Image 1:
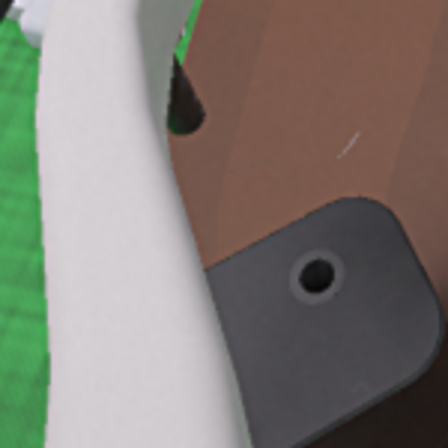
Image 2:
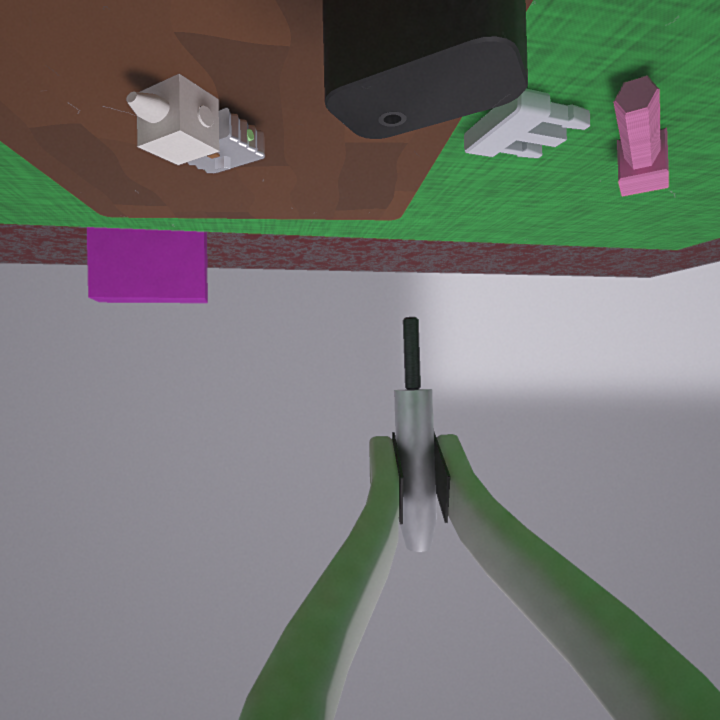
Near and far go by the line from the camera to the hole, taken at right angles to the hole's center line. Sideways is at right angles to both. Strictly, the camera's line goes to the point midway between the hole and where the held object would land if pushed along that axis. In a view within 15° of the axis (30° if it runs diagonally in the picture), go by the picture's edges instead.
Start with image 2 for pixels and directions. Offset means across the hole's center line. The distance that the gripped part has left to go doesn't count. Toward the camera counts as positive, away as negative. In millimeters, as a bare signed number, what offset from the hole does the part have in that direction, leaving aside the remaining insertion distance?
4.6
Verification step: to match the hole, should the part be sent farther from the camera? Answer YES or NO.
YES
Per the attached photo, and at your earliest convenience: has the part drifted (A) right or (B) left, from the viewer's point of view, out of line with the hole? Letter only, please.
A
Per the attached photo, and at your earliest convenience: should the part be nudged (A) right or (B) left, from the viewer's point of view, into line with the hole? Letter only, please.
B
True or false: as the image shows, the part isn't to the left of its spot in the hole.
True
